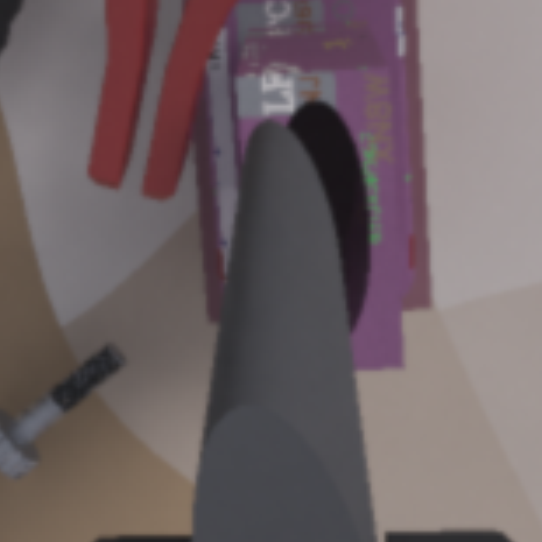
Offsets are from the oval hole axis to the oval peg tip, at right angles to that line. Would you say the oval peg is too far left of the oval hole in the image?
Yes
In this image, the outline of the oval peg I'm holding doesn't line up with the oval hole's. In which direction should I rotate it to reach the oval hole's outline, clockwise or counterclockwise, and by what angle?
Clockwise, 8°.
